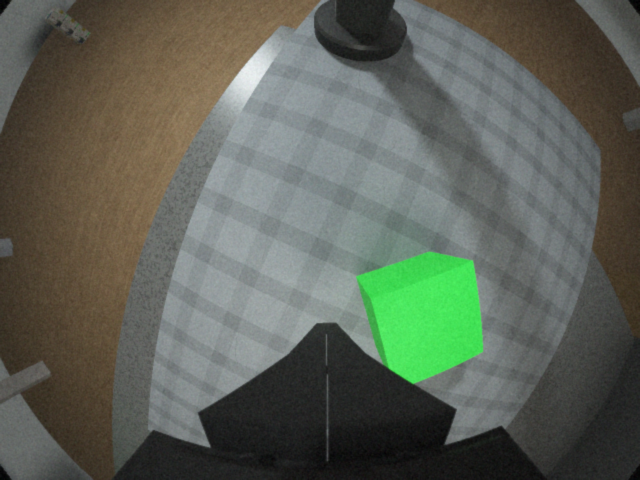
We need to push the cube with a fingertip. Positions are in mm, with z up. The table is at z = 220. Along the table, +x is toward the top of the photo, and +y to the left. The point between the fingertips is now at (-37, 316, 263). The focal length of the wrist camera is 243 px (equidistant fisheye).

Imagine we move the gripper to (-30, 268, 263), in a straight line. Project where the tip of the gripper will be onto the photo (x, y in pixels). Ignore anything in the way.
(401, 314)

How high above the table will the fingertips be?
43 mm

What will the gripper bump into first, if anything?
The cube

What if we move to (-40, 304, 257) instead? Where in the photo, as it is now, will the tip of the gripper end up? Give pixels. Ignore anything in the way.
(345, 327)

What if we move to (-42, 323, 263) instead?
(314, 334)

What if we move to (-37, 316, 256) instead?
(326, 322)
